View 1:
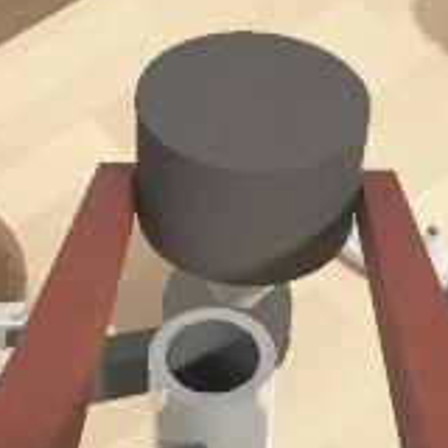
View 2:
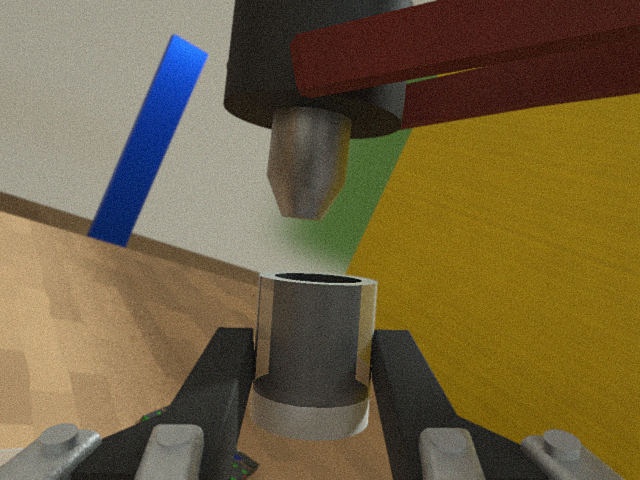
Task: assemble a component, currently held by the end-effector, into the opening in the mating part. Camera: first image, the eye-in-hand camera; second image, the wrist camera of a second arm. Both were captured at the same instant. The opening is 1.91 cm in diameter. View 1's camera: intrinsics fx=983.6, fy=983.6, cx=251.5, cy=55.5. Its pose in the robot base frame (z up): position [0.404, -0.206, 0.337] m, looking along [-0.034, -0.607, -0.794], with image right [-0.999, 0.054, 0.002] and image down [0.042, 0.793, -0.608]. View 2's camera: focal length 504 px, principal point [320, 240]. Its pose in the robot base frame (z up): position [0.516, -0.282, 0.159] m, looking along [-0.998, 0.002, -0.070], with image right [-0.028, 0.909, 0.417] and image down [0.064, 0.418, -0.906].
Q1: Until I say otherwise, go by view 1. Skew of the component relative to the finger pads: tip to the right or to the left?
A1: Left
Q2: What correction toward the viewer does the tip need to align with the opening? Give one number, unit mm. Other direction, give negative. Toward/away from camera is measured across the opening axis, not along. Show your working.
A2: View 1: tip at [238, 290], opening at [212, 355]
View 2: tip at [301, 218], opening at [318, 277]
Let g be the gap along the axis, d the offset away from view 1's camera, and s the offset to the right in view 1
s ≈ 4.9 mm
In view 1 it looks 12.2 mm out along the axis: 0.66 g + 0.75 d - 0.01 s = 12.2
In view 2 it looks 13.3 mm out along the axis: 1.0 g + 0.01 d + 0.09 s = 13.3
Solving: g = 12.8 mm, d = 5.1 mm
=> +5.1
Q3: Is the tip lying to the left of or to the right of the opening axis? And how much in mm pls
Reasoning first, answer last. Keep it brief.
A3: Tip at [238, 290], opening at [212, 355]
Gap along the axis ≈ 12.8 mm
Pushed straight in, it lands at [237, 336]
Its miss has a component of 24.3 px to the right
Scale that way ≈ 4.92 px/mm
Offset = 24.3 / 4.92 = 4.9 mm
=> 4.9 mm right
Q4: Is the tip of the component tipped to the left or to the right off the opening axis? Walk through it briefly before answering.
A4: Tip at [238, 290]
30 mm back along its center line: [247, 176]
If it were straight, that would be at [242, 171]
The difference has a component of 5.3 px to the right
At about 5.48 px/mm, that's 5.3 / 5.48 = 1.0 mm
Its tail end leans asin(1.0 / 30) = 2° that way, so its tip points to the left
=> Left
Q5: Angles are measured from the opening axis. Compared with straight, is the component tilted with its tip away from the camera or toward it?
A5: It's tilted with its tip away from the camera.
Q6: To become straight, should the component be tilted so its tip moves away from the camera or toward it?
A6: It should be tilted so its tip moves toward the camera.
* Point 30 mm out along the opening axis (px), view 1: [214, 242]
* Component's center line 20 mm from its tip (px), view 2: [311, 131]
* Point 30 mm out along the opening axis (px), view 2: [327, 140]
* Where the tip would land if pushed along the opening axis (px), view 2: [297, 274]
